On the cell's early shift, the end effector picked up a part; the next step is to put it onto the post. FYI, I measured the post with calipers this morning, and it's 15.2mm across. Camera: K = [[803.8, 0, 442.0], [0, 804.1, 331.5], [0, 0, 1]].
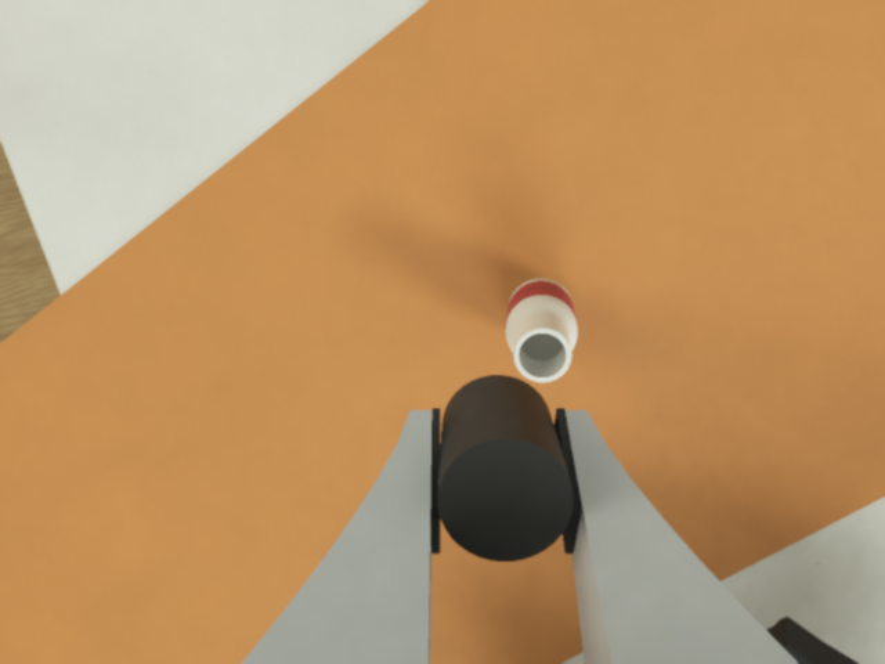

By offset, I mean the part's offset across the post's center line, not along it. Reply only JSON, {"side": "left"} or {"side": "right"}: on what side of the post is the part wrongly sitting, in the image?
{"side": "left"}
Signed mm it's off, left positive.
9.5 mm
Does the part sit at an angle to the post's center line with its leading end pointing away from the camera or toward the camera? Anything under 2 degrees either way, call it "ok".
ok
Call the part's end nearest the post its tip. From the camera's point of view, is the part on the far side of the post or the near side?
The near side
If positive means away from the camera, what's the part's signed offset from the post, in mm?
-7.1 mm
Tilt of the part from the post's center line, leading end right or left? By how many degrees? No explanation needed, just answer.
left, 5 degrees
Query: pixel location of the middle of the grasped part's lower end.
[496, 426]
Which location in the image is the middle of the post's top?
[542, 355]
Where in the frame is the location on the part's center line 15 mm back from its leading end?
[500, 460]
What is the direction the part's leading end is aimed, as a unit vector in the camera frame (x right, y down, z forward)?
[0.02, -0.27, 0.96]
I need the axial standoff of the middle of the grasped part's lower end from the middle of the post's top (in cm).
6.44 cm
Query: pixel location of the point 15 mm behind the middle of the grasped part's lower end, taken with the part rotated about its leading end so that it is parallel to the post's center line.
[493, 461]
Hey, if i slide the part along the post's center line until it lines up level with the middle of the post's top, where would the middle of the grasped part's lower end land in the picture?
[506, 328]
